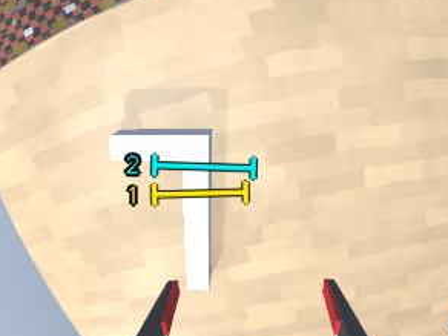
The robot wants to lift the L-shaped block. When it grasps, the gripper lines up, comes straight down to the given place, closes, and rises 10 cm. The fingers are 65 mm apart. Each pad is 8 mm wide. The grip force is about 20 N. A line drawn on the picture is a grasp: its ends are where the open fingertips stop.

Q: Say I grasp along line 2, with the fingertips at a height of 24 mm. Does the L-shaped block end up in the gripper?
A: No.
